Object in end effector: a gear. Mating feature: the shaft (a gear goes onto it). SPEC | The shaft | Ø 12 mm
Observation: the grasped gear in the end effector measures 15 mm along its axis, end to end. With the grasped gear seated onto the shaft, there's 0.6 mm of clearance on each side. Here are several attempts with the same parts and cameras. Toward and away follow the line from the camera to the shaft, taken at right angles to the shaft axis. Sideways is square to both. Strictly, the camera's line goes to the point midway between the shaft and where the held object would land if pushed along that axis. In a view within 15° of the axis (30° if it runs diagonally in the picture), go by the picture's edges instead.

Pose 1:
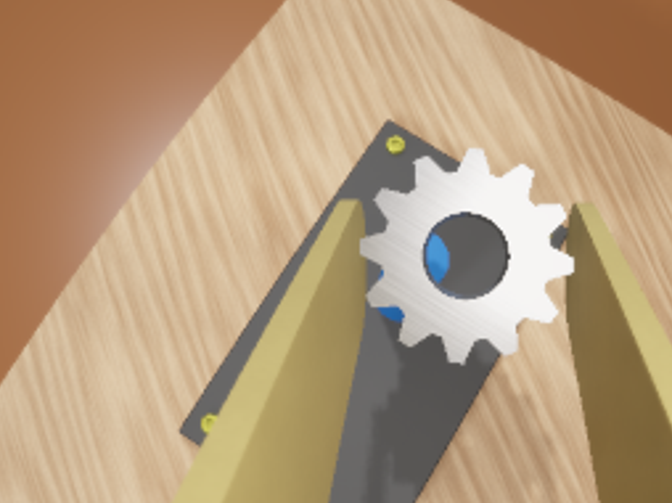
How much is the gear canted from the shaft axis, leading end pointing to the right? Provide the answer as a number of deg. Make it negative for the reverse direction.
1

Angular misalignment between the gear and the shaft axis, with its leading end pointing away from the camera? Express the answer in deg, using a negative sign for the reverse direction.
20

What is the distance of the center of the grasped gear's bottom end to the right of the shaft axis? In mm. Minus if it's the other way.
7
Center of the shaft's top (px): (418, 258)
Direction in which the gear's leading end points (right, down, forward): [-0.01, 0.00, 1.00]

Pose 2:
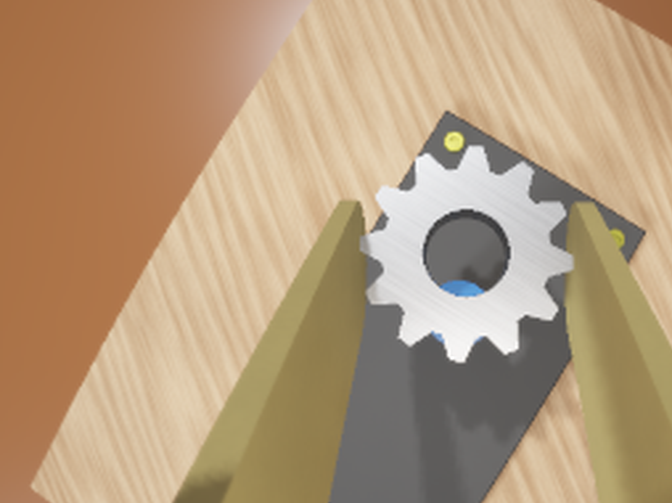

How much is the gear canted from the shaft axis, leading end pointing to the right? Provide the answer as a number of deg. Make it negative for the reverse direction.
-1

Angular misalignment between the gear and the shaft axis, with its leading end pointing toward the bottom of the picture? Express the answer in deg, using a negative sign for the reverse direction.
0

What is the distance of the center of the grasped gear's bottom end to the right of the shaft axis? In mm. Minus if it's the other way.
1
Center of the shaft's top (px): (458, 313)
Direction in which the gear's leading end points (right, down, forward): [-0.02, 0.05, 1.00]

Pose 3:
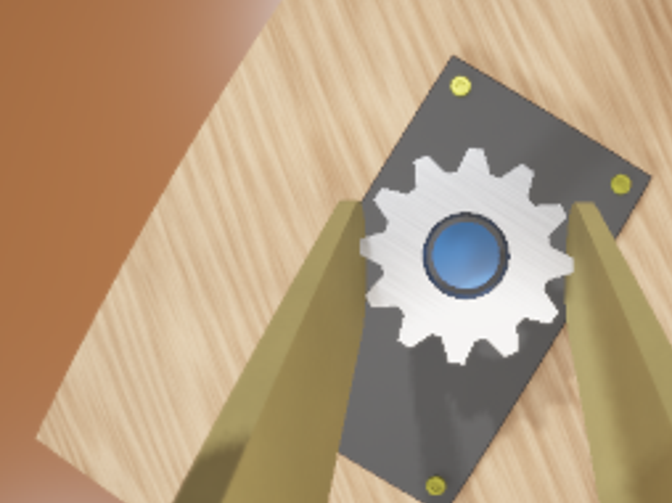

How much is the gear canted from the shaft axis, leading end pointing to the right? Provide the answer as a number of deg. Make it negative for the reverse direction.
0

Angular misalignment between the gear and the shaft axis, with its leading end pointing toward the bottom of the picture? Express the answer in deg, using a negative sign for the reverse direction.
0

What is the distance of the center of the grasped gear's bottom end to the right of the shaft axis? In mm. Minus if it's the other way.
0
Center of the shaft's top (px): (466, 255)
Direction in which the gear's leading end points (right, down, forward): [-0.01, 0.00, 1.00]

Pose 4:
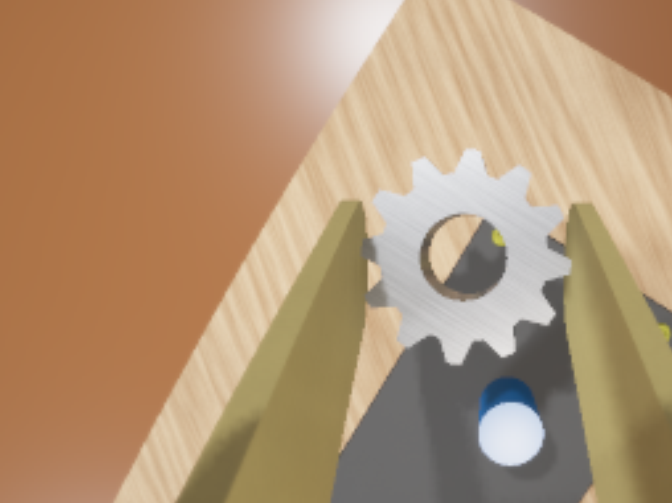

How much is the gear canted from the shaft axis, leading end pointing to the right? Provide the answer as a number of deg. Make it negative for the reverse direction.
2

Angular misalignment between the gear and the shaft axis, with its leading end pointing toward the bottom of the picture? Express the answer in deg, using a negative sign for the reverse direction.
-1

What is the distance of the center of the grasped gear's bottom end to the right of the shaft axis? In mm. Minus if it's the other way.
-7
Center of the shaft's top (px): (510, 434)
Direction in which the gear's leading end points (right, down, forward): [0.05, -0.02, 1.00]

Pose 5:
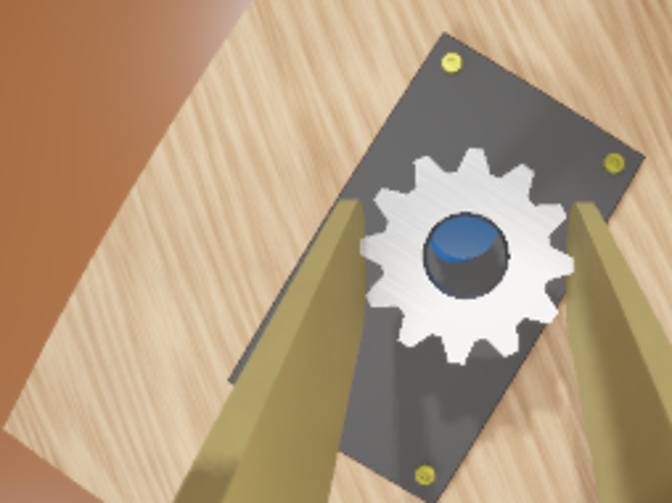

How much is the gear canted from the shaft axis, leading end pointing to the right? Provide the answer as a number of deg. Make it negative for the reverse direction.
3

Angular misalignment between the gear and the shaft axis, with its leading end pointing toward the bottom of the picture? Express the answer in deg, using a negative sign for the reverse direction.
-2

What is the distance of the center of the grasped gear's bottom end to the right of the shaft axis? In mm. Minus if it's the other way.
0
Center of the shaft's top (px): (464, 224)
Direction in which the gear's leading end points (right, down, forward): [-0.01, 0.00, 1.00]

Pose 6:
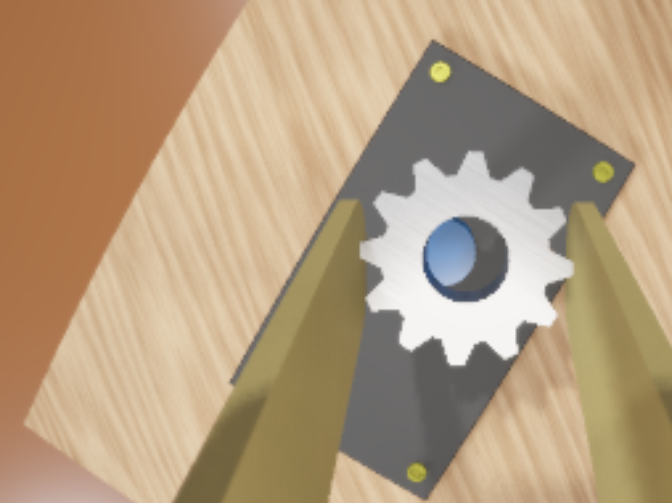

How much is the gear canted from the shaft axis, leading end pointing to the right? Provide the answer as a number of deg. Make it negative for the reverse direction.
0

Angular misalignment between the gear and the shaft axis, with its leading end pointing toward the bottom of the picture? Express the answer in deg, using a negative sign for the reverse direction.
0

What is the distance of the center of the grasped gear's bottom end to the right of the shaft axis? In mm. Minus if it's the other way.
4
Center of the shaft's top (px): (441, 252)
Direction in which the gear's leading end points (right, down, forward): [-0.01, -0.06, 1.00]

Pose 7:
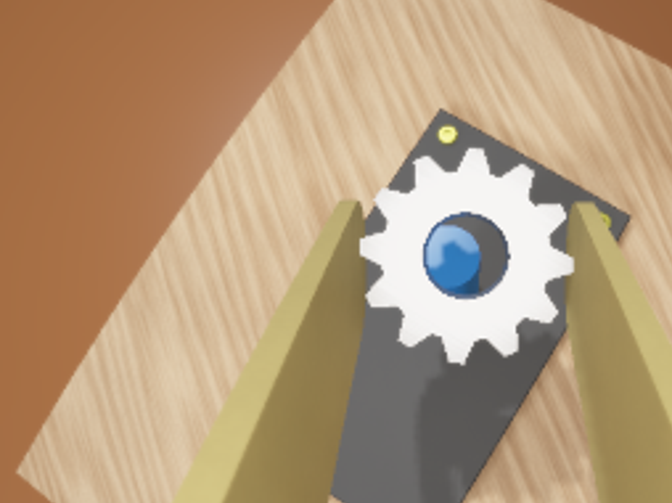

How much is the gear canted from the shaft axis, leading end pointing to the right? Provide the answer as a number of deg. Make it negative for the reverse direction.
-1

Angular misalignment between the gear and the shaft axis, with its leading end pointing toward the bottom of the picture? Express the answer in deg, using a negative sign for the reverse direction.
-15

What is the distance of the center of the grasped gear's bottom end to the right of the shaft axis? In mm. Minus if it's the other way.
4
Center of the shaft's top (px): (447, 256)
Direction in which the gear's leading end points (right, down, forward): [-0.01, 0.00, 1.00]

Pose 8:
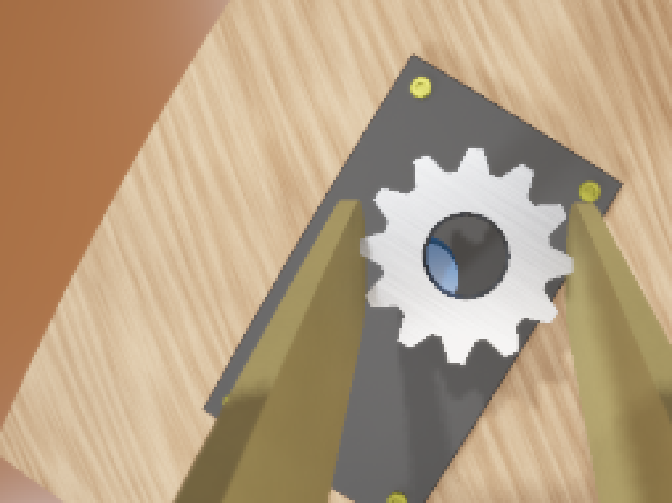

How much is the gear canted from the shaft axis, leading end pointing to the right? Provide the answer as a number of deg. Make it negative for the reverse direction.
1

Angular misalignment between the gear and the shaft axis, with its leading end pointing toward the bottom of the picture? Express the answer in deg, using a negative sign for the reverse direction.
3

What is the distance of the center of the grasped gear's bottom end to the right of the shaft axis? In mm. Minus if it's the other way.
7
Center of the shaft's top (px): (422, 277)
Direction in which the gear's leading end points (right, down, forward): [-0.01, 0.00, 1.00]
